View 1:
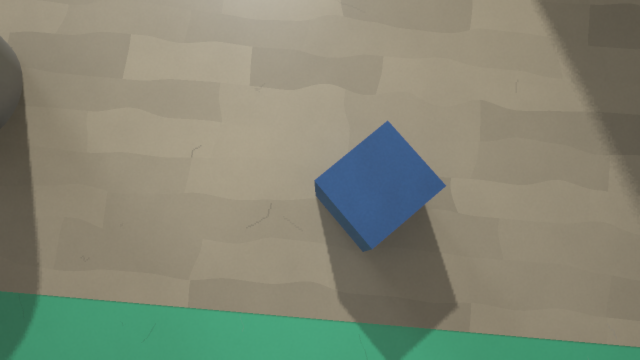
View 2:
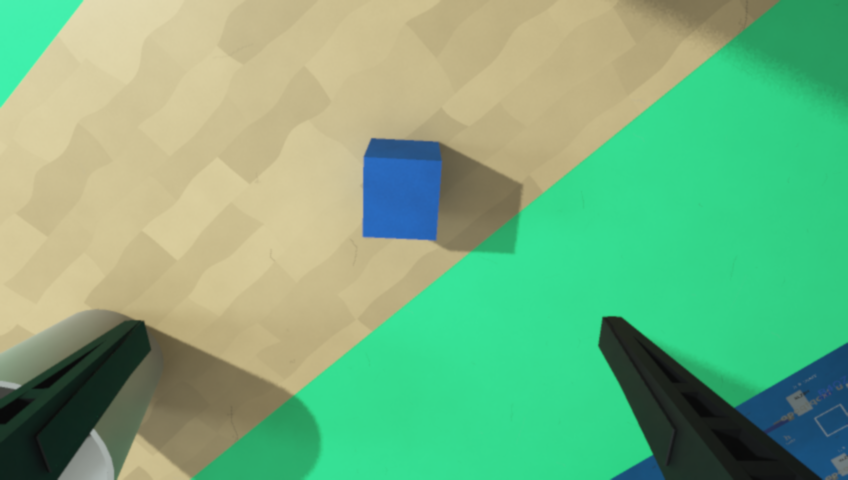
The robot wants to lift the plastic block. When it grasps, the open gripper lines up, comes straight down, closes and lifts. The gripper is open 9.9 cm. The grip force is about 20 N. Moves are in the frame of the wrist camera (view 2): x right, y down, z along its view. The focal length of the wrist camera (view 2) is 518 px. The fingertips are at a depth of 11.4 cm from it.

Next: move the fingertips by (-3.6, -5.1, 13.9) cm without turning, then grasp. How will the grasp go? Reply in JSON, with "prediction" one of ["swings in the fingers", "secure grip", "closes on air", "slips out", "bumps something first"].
{"prediction": "bumps something first"}

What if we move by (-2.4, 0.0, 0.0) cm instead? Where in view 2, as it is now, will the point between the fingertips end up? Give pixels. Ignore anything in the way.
(265, 333)

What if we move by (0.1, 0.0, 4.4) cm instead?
(390, 306)
